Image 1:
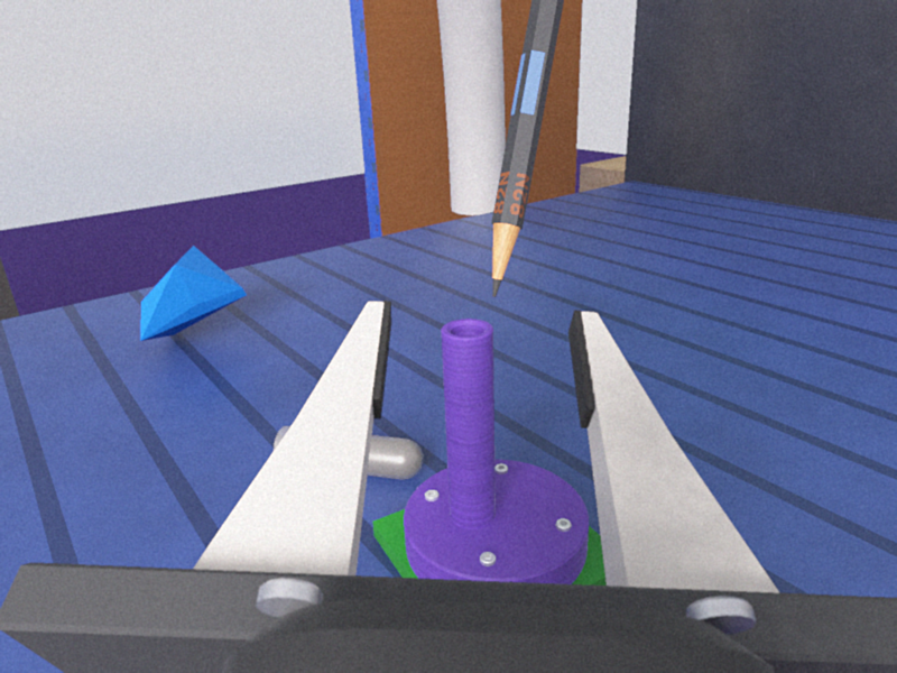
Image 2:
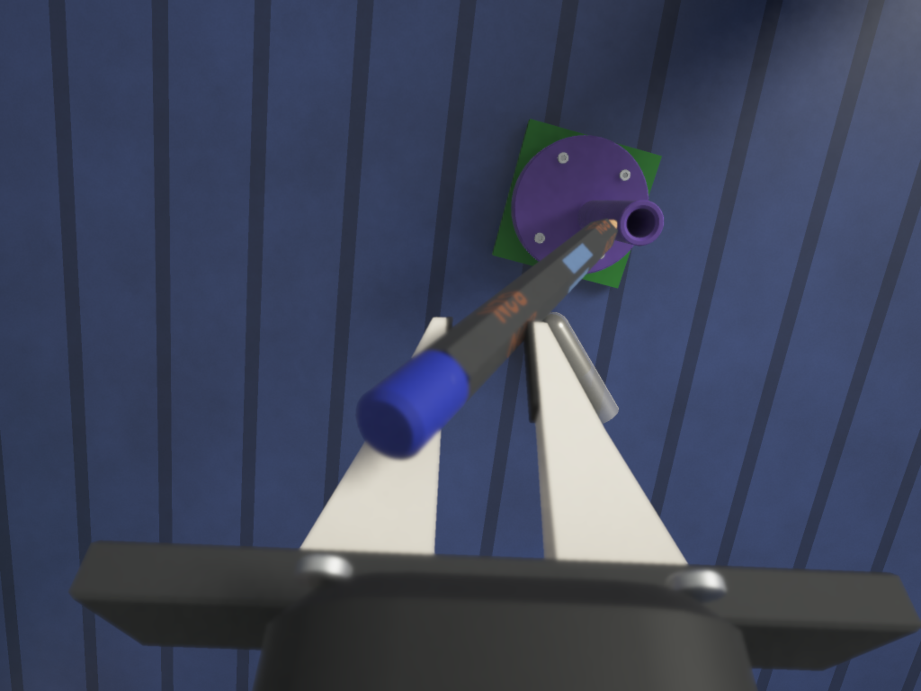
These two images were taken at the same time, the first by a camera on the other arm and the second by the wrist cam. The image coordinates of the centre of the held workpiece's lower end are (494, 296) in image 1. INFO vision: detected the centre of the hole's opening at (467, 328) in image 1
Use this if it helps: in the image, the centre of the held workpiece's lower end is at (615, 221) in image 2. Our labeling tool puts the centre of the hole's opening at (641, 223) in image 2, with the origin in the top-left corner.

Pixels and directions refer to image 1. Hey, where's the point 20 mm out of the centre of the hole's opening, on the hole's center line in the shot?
(465, 262)
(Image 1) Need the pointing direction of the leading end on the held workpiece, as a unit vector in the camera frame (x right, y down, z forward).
[-0.18, 0.98, 0.01]
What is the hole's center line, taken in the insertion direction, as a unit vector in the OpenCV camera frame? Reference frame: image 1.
[0.04, 0.91, 0.40]
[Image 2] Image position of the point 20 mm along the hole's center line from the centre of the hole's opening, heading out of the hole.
(662, 225)
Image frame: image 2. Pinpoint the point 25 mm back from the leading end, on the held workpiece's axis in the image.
(599, 236)
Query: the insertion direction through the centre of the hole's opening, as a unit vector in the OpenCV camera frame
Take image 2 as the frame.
[-0.01, -0.25, 0.97]
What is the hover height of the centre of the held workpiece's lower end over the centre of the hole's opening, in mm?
6.9
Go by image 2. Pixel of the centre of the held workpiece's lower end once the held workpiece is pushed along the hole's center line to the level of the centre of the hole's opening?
(610, 220)
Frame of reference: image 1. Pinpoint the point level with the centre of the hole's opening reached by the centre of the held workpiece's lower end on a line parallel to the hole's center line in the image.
(494, 318)
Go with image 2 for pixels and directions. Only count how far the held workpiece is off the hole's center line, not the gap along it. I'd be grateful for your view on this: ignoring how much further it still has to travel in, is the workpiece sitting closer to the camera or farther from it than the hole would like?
closer
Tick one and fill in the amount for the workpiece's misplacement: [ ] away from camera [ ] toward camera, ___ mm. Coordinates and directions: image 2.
Toward camera, 10.9 mm
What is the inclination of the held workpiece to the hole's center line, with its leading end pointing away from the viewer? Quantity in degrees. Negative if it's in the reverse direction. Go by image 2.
+24.4
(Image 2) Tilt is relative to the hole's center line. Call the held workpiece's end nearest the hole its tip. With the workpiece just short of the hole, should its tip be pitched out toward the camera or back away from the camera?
Out toward the camera
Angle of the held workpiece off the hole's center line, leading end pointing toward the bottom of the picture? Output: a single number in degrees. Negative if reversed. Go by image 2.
-10.8
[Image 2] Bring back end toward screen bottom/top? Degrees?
Toward screen top, 10.8°
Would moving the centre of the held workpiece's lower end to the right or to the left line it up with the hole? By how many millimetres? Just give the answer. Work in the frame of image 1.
8.1 mm left
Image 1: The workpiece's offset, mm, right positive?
8.1 mm
